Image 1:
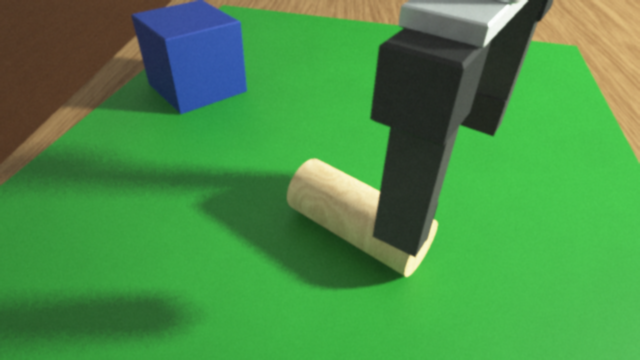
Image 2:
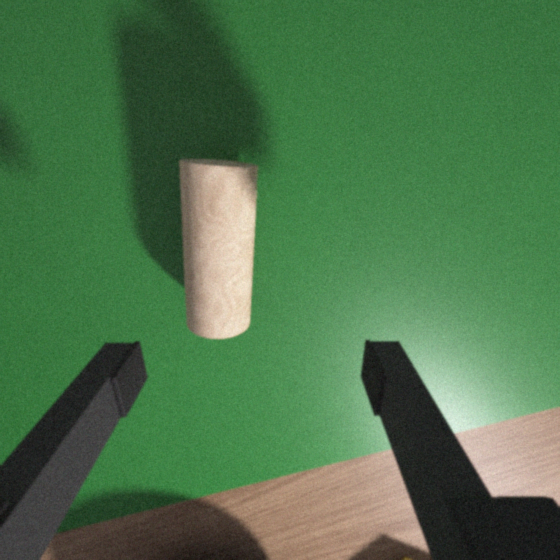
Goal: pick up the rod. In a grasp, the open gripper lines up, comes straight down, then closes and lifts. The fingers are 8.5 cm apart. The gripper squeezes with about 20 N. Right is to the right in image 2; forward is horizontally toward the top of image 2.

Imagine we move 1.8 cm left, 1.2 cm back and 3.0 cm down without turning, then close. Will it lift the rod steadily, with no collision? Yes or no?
No
